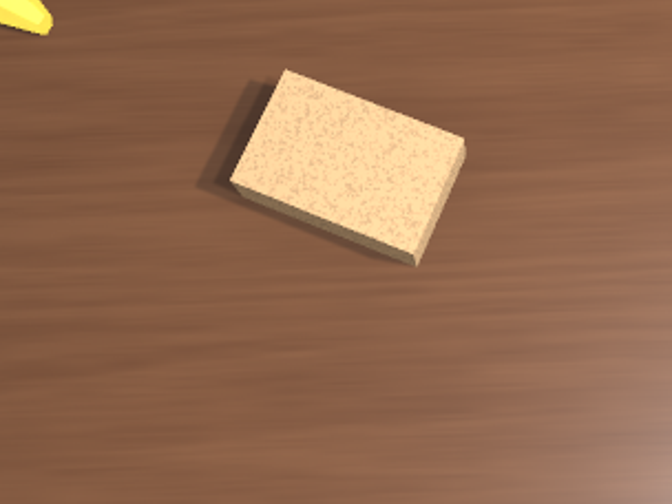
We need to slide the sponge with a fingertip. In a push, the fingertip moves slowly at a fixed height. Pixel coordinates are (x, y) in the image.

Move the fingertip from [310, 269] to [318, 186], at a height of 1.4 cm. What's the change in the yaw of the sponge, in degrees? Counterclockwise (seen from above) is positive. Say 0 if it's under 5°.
-30
